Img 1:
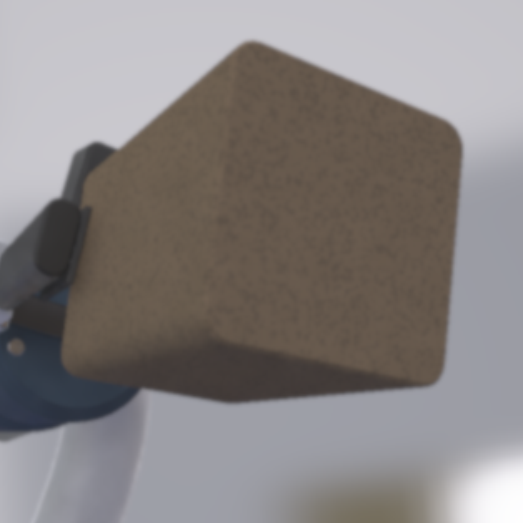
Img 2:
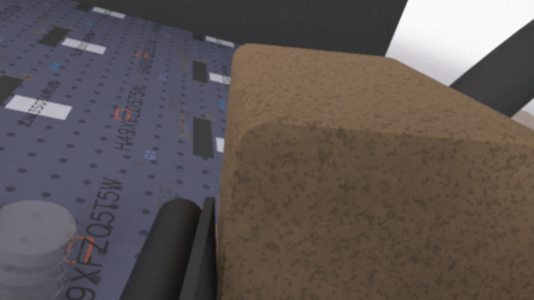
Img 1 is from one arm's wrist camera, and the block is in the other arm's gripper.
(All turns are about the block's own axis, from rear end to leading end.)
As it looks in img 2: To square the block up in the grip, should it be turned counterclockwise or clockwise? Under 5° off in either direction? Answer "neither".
Counterclockwise
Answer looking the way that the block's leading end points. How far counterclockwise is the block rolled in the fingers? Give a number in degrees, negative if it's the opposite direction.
-6
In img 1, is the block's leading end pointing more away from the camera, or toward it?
Toward
